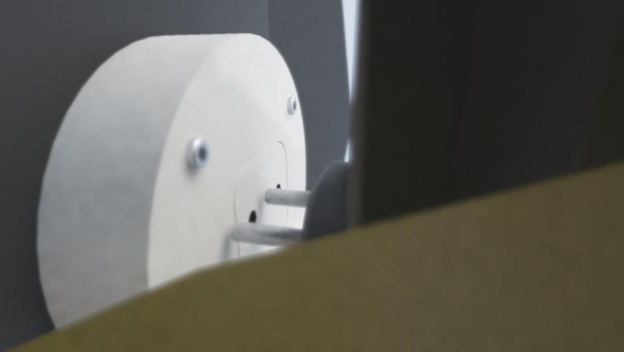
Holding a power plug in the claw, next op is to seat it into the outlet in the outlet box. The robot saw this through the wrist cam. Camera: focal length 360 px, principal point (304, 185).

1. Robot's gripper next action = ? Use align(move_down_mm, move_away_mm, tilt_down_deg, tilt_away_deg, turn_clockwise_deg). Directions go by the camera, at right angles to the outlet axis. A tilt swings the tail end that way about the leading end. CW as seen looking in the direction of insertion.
align(-2.2, 12.6, 0, 0, 1)

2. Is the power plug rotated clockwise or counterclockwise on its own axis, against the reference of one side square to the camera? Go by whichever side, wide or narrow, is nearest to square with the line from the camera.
Counterclockwise
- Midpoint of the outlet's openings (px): (266, 204)
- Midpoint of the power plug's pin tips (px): (252, 211)
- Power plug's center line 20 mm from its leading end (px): (334, 220)
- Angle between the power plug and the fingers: 75 degrees
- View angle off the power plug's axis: 67 degrees
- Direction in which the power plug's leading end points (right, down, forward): [-0.96, -0.08, 0.26]
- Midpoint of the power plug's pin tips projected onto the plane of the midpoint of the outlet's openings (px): (246, 211)
